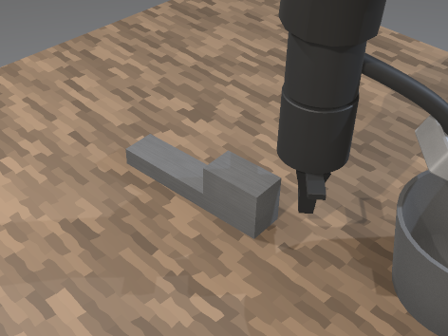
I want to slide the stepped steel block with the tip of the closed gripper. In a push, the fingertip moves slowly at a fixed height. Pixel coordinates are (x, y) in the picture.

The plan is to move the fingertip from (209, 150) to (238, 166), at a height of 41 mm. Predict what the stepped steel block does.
It slides, and turns clockwise by about 10° (seen from above).
